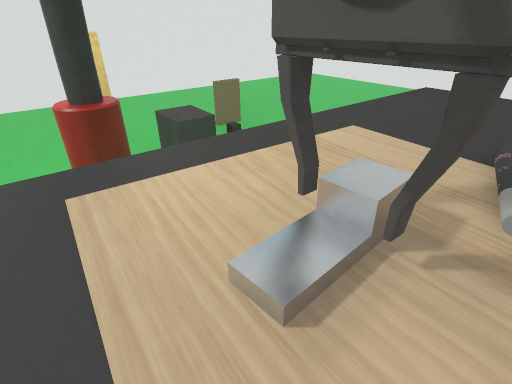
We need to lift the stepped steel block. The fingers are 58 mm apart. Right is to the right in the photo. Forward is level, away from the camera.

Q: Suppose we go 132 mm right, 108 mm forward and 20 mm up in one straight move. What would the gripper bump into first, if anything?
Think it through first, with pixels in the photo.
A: Path of the gripper's tip: [345, 210] to [468, 123]
Height above the table: 20 mm to 40 mm
Nothing is in the way.
Answer: Nothing
